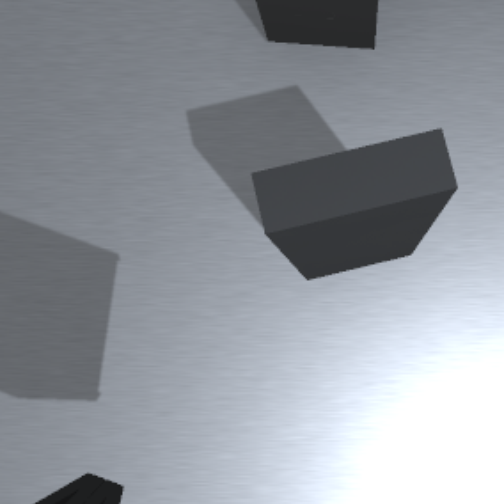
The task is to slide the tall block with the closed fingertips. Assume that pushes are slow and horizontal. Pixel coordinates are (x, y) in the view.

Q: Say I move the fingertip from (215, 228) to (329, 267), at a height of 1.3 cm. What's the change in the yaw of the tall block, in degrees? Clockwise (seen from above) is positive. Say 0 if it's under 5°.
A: -20
